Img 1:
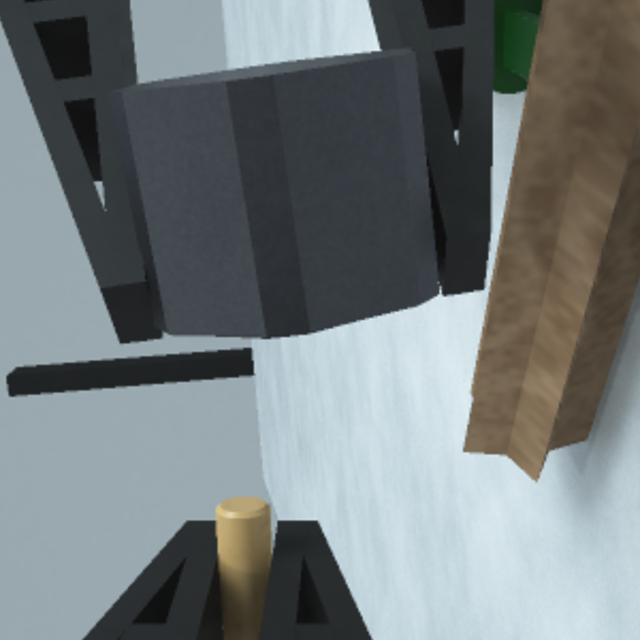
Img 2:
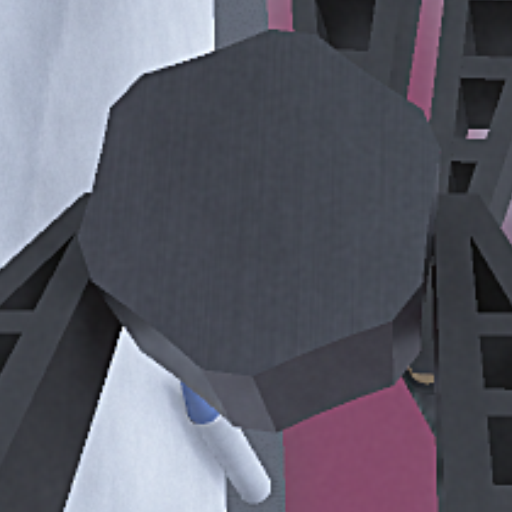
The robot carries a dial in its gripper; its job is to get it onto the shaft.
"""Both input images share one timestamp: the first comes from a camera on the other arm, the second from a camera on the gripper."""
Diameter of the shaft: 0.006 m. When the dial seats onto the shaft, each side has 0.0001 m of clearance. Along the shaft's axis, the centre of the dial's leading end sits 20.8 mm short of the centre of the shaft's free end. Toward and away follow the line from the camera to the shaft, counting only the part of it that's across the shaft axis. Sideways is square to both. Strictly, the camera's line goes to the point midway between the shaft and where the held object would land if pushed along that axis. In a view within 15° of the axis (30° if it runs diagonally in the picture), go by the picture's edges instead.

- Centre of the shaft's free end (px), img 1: (242, 504)
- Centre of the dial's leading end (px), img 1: (300, 299)
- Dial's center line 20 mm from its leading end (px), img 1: (272, 108)
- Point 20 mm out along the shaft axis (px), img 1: (234, 322)
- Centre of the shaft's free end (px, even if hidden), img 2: (381, 262)
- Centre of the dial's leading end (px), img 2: (284, 275)
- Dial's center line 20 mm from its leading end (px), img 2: (266, 208)
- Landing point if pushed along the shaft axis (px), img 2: (319, 325)
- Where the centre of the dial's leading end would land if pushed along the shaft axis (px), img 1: (305, 478)
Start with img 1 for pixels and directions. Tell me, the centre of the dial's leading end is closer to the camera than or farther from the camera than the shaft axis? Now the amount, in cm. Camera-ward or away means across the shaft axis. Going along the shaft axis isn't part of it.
Farther, 0.8 cm
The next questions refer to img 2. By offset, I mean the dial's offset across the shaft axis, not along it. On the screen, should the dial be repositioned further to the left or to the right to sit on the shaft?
It should be repositioned further to the right.
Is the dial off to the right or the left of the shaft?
It's off to the left.
